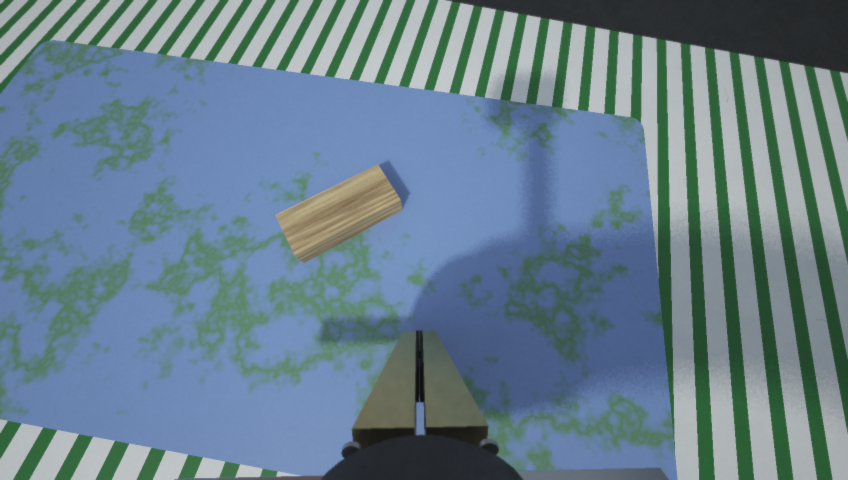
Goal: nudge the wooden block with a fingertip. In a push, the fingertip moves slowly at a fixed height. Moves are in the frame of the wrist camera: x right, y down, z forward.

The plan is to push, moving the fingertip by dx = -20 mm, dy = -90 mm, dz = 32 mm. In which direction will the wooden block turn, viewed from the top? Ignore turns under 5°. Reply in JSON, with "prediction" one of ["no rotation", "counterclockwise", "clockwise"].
{"prediction": "counterclockwise"}

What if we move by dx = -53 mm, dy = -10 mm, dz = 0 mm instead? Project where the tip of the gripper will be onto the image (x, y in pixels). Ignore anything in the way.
(305, 324)

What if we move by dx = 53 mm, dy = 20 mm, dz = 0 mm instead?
(531, 388)

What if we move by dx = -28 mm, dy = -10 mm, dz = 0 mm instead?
(360, 325)

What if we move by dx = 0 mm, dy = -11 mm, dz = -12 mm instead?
(419, 330)

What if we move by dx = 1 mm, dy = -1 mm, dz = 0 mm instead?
(420, 343)

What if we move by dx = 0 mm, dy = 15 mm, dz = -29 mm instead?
(418, 412)

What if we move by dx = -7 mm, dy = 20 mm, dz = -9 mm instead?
(404, 397)
